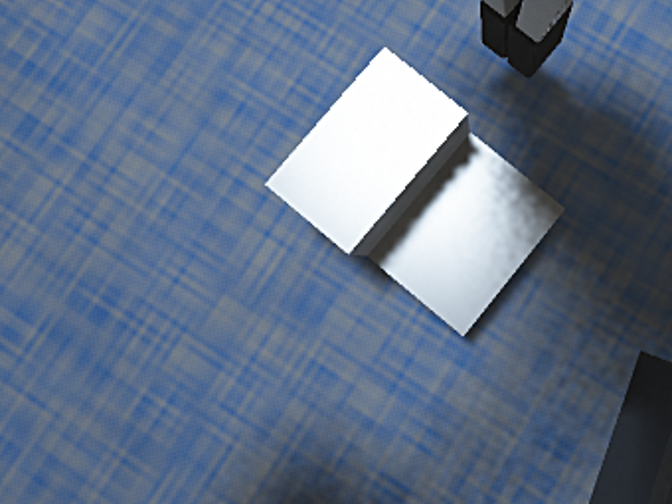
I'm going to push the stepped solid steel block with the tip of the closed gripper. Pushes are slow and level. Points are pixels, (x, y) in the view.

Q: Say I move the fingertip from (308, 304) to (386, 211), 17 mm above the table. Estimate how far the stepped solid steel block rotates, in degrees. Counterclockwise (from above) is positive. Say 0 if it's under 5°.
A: 0
